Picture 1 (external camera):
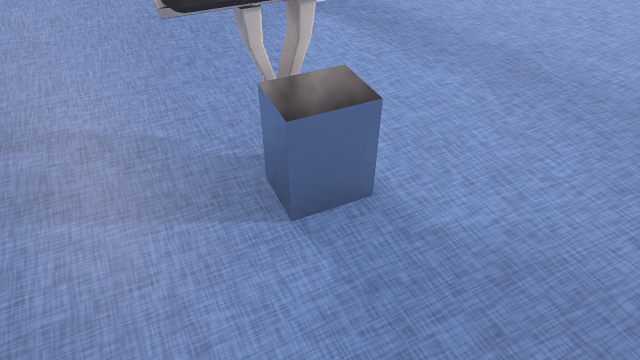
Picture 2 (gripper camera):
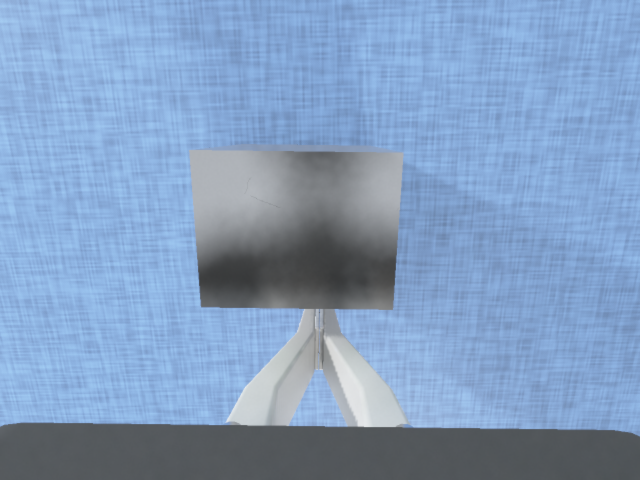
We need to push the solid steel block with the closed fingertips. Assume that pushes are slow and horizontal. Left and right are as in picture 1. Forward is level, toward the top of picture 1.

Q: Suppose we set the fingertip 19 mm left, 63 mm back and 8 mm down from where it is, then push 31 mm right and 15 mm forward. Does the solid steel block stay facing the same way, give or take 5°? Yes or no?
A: Yes
